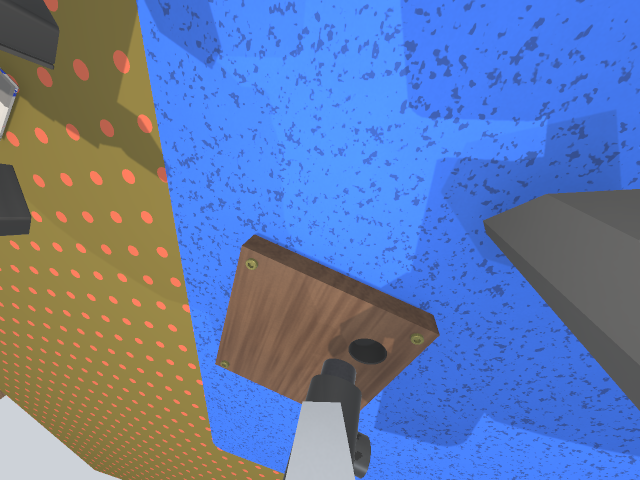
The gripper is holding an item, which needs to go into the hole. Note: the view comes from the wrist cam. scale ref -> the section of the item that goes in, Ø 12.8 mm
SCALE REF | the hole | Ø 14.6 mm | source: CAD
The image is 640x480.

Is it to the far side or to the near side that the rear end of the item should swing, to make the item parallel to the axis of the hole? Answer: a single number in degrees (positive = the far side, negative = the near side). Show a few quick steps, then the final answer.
If it were straight, the item would be seen about 57° from end-on
It's seen about 66° from end-on
Its rear end leans 66 - 57 = 9° to the far side, so its tip points to the near side
Answer: -9

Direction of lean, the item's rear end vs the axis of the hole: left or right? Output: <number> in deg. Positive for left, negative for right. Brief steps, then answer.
Tip at (339,367)
10 mm back along its center line: (333,396)
If it were straight, that would be at (335,394)
The difference has a component of 1.9 px left
At about 2.94 px/mm, that's 1.9 / 2.94 = 0.6 mm
Its rear end leans asin(0.6 / 10) = 3° that way, so its tip points right
Answer: 3

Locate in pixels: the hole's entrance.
(367,351)

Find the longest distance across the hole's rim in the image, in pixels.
37 px

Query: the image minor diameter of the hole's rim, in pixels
24 px

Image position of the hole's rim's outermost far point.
(365,363)

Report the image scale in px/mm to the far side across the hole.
1.6

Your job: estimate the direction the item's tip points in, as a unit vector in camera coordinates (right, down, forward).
[0.27, -0.58, 0.77]

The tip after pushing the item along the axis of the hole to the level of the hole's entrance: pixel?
(342,347)

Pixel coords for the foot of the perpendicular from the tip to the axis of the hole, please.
(366,372)
